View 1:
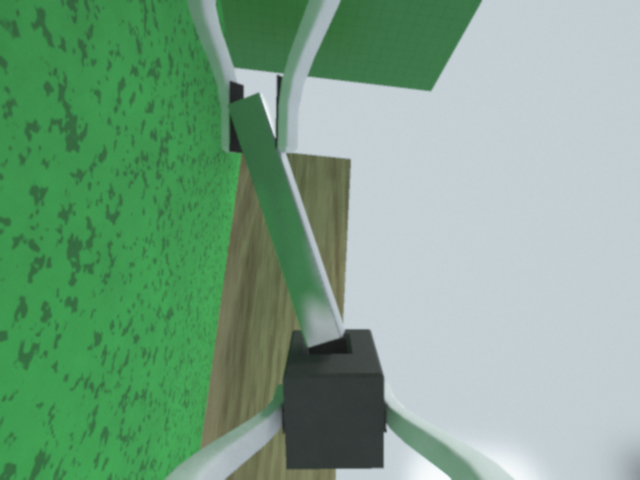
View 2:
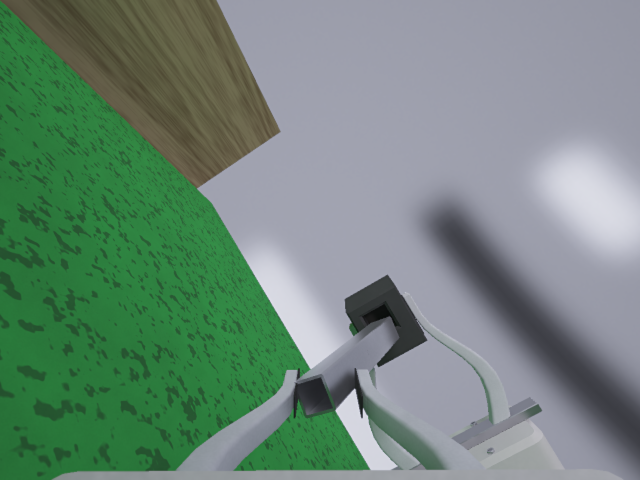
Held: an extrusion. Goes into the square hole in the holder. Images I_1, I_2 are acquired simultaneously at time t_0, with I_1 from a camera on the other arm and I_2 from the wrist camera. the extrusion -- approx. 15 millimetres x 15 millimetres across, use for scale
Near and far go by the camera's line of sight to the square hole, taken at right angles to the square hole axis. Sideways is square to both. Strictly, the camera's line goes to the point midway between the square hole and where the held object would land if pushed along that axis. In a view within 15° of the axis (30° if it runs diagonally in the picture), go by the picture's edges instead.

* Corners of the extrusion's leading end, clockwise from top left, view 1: (312, 339), (345, 329), (342, 336), (306, 347)
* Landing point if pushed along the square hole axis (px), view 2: (383, 328)
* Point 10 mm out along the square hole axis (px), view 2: (381, 326)
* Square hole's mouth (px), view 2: (379, 321)
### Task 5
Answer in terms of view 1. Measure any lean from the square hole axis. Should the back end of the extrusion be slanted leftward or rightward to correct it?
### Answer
It should be slanted rightward.
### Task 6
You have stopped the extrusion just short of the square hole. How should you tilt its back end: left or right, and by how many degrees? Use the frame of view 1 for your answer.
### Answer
Right, 17.5°
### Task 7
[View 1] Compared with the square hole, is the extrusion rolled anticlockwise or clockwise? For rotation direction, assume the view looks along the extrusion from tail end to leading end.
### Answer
Clockwise
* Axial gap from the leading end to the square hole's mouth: 4.6 mm
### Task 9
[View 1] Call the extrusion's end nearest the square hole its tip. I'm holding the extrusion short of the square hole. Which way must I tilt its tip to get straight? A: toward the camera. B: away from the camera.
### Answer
B
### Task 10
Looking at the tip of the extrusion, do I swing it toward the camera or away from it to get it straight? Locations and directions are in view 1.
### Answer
Away
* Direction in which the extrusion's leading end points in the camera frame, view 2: [0.42, -0.04, 0.91]
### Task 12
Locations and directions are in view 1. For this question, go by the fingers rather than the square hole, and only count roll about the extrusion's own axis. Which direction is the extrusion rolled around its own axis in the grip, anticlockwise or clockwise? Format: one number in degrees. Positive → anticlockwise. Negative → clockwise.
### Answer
+23.9
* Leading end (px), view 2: (384, 330)
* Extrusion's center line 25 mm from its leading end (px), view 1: (307, 280)
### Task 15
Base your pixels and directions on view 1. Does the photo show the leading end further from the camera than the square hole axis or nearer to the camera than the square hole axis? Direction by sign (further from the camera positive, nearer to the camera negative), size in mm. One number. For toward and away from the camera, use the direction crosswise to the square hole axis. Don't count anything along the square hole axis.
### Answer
-5.1
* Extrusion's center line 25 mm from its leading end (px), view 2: (372, 341)
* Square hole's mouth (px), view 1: (327, 343)
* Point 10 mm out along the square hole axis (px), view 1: (326, 321)
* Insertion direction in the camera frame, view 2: [0.05, -0.09, 1.00]
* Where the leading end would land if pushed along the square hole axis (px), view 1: (326, 348)
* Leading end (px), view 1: (326, 338)
